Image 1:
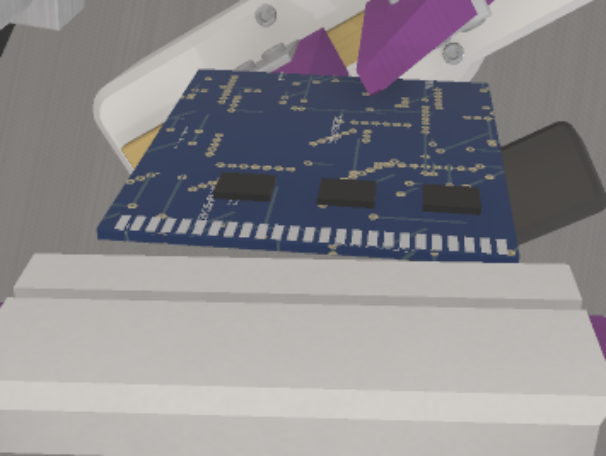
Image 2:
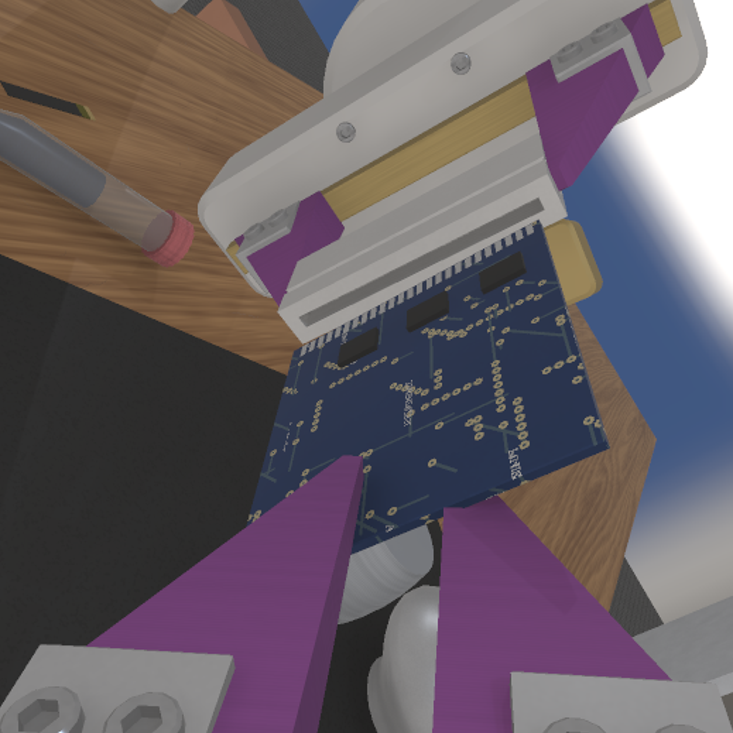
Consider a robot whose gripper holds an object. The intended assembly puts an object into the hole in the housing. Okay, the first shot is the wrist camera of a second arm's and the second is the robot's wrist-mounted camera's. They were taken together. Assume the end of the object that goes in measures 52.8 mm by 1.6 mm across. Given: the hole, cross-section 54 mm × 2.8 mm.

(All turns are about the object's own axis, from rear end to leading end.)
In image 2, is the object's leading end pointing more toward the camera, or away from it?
Away
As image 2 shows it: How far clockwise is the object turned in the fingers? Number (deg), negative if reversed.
-31
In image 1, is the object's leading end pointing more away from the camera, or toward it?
Toward
